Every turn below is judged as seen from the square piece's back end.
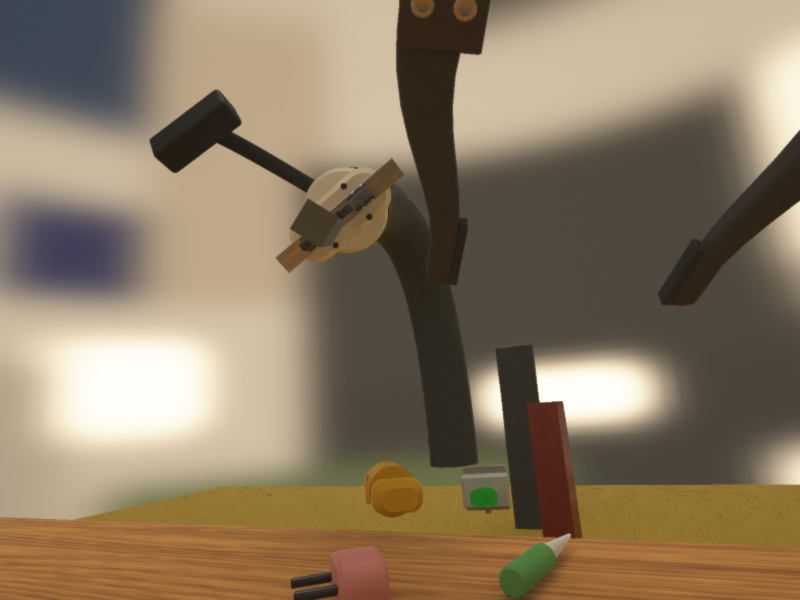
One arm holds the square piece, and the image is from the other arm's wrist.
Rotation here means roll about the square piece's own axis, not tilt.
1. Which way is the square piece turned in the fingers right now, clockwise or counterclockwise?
Clockwise
